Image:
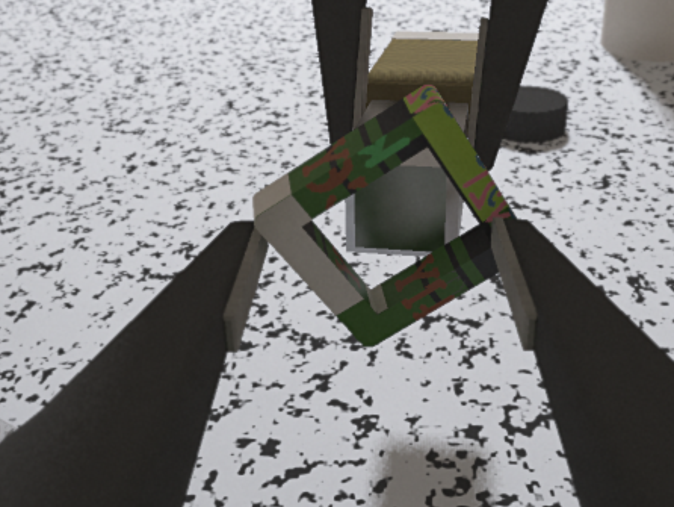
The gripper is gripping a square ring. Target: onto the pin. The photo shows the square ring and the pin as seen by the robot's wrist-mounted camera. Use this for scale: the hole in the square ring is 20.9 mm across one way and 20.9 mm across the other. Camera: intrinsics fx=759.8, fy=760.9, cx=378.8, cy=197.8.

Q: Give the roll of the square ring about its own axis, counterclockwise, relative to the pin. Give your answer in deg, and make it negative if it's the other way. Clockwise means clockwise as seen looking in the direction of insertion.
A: +31

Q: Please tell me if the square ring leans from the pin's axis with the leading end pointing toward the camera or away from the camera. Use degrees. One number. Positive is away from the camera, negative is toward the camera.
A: -4

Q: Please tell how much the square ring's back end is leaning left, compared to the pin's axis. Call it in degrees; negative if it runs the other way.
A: -21

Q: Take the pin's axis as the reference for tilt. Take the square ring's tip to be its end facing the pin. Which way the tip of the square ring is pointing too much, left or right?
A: It points too much to the left.

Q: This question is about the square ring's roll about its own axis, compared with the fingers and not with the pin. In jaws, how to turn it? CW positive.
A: +31°

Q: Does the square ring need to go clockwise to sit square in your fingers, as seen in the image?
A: Yes

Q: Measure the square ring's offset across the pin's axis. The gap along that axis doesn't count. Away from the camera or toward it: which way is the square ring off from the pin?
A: toward

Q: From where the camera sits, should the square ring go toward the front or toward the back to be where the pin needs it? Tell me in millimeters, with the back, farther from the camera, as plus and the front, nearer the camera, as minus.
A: +2.9 mm

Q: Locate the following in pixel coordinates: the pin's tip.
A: [399, 208]

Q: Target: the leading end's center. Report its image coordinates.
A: [392, 212]

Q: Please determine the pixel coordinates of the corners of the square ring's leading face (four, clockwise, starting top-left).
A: [247, 197], [430, 79], [523, 226], [360, 323]

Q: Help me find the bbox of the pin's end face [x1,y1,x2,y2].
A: [353, 163, 447, 252]

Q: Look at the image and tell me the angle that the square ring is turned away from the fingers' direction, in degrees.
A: 13

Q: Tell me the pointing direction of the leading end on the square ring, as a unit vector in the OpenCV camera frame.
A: [-0.18, -0.52, 0.84]

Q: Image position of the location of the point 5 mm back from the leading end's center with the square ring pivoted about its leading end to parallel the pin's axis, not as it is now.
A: [387, 226]

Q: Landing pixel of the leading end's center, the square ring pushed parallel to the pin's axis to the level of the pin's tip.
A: [399, 191]
